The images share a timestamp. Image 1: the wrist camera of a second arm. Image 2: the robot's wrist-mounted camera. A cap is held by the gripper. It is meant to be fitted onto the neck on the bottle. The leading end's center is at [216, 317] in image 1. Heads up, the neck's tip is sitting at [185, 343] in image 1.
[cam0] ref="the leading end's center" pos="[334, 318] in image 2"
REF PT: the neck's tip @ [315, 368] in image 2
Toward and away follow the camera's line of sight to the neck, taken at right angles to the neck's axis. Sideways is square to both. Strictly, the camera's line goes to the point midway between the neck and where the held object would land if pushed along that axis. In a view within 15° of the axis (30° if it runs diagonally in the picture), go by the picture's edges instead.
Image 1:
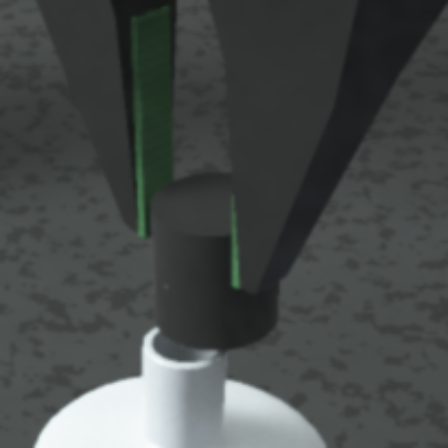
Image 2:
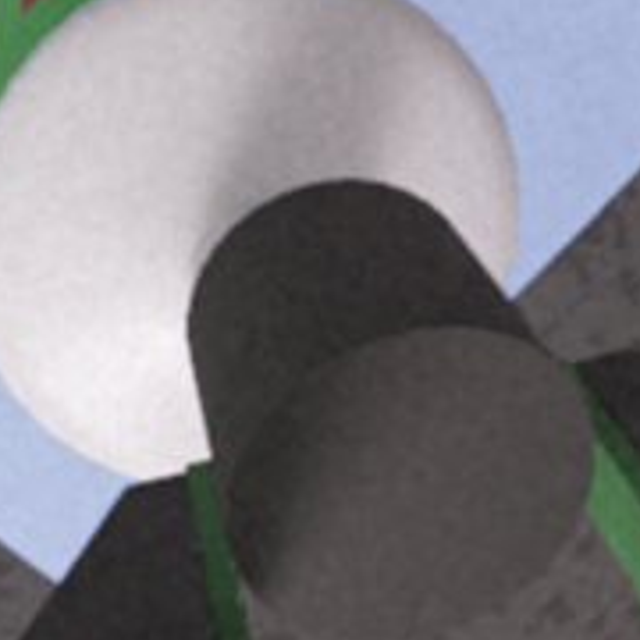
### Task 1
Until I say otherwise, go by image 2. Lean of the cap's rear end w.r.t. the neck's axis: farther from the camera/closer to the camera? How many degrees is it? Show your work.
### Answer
Leading end at [334, 318]
10 mm back along its center line: [375, 407]
If it were straight, that would be at [382, 400]
The difference has a component of 3.5 px farther from the camera
At about 16.69 px/mm, that's 3.5 / 16.69 = 0.2 mm
Its rear end leans asin(0.2 / 10) = 1° that way, so its leading end points closer to the camera
So: farther, 1 deg
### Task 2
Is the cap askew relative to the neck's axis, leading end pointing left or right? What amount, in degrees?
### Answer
right, 3 deg
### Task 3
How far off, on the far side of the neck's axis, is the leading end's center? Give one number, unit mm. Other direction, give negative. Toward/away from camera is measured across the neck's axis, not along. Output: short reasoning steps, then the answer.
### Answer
Image 2: leading end at [334, 318], neck at [315, 368]
Image 1: leading end at [216, 317], neck at [185, 343]
Let g be the gap along the axis, d the offset away from image 2's camera, and s the offset to the right in image 2
s ≈ 2.4 mm
In image 2 it looks -2.1 mm out along the axis: 0.5 g + 0.86 d - 0.03 s = -2.1
In image 1 it looks 3.7 mm out along the axis: 0.83 g - 0.48 d - 0.29 s = 3.7
Solving: g = 2.9 mm, d = -4.1 mm
So: -4.1
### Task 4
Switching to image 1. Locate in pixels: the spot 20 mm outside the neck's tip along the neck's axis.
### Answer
[190, 218]
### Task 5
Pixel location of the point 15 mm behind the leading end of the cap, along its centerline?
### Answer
[215, 223]
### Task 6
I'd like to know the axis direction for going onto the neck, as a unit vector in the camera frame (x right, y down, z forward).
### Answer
[0.04, 0.78, 0.62]
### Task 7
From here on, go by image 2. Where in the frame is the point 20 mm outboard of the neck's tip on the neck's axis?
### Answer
[411, 557]
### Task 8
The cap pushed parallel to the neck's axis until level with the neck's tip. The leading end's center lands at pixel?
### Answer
[322, 297]
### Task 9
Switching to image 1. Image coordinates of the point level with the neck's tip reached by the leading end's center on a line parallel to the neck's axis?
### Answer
[215, 335]
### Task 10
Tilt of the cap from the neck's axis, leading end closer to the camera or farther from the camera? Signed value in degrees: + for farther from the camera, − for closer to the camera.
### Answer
0
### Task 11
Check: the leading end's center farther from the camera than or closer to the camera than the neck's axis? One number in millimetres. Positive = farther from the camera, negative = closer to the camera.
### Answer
2.3
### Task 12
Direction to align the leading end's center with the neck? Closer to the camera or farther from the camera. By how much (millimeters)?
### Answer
closer, 2.3 mm
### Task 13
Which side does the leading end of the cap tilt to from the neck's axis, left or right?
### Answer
right
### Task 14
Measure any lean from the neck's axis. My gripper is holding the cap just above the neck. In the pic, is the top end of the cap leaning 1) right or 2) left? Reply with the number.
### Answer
2
